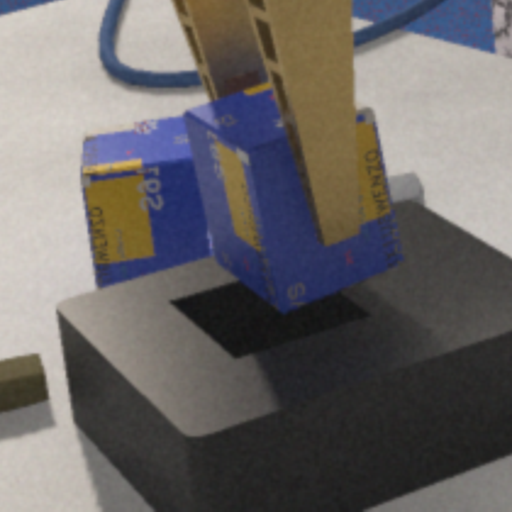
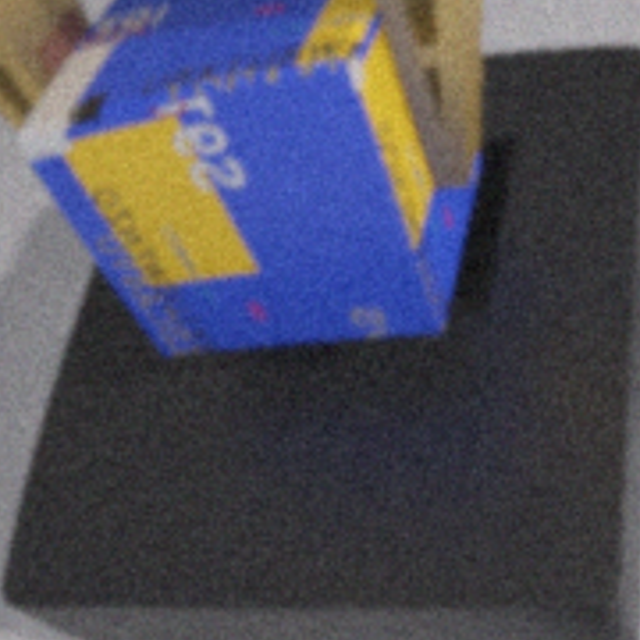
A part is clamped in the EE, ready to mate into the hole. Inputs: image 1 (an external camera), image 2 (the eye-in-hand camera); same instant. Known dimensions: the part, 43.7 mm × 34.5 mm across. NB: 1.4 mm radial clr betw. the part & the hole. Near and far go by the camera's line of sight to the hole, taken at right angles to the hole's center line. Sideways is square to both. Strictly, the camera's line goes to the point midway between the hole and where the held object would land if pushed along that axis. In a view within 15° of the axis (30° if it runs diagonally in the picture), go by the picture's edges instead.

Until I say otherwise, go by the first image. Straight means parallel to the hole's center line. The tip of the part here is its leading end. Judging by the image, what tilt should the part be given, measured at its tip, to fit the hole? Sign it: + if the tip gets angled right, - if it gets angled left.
-5°

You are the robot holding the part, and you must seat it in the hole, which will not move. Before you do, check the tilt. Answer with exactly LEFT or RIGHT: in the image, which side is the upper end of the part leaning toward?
LEFT

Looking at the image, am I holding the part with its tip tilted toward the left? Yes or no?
No

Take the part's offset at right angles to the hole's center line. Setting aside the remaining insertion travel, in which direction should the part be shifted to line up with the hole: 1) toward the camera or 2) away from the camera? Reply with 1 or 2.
1

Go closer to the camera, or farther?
Closer.

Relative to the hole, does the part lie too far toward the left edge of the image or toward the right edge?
It lies too far toward the right edge.

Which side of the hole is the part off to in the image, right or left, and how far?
Right, 11.8 mm
